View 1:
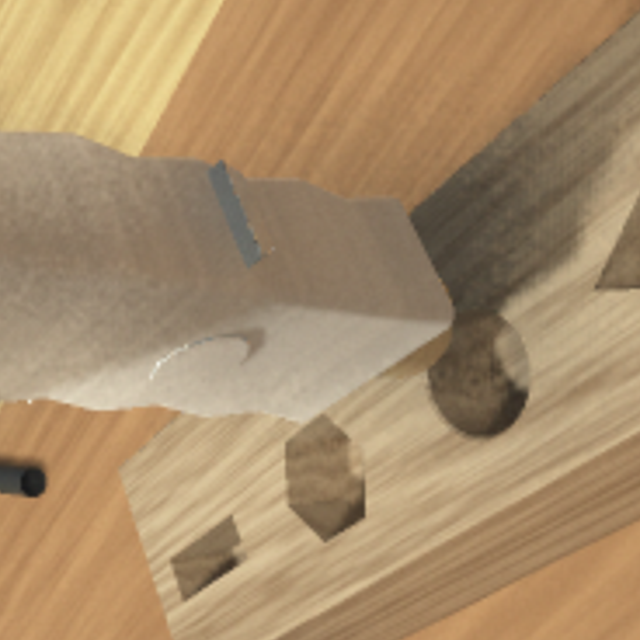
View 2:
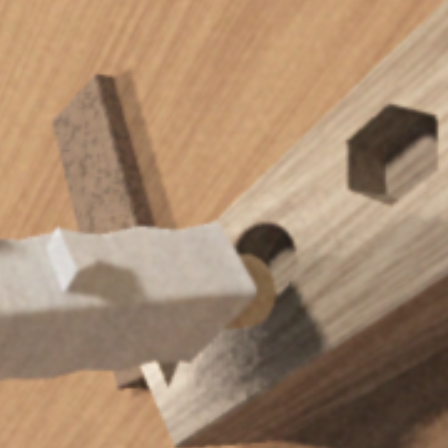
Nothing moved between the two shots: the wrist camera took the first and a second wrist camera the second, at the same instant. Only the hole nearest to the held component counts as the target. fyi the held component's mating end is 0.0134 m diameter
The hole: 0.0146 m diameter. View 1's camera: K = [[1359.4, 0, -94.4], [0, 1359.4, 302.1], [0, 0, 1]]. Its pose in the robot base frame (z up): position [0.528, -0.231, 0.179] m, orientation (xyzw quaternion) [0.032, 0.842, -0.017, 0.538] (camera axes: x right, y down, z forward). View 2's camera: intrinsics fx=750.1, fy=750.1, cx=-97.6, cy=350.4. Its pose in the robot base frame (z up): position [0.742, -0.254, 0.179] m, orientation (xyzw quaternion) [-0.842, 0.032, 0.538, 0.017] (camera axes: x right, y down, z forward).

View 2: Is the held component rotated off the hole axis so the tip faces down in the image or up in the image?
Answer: up
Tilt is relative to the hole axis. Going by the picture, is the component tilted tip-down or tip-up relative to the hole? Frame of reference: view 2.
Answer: tip-up
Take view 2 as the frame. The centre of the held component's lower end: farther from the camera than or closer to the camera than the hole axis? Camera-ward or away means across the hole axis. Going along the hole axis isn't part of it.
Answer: closer
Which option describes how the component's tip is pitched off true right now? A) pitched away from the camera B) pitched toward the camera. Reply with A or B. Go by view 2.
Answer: B
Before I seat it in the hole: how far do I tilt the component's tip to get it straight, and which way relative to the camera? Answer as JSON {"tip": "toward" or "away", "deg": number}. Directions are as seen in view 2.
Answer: {"tip": "away", "deg": 8}
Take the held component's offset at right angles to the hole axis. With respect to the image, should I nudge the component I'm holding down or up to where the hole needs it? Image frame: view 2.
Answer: up
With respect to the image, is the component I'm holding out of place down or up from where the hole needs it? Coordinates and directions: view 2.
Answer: down
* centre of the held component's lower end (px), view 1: [405, 320]
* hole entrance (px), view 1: [474, 373]
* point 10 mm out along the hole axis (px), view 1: [408, 375]
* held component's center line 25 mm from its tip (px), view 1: [253, 301]
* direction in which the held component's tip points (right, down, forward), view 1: [0.83, 0.09, 0.55]
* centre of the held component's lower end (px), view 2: [249, 290]
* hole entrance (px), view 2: [261, 261]
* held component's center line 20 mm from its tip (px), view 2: [156, 299]
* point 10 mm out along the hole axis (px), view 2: [224, 259]
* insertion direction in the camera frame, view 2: [0.91, -0.01, 0.42]
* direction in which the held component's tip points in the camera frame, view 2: [0.95, -0.10, 0.28]
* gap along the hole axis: 7.2 mm
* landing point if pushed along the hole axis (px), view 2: [276, 292]
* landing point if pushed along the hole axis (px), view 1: [451, 319]
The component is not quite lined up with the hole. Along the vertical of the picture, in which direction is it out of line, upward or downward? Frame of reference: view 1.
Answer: Upward
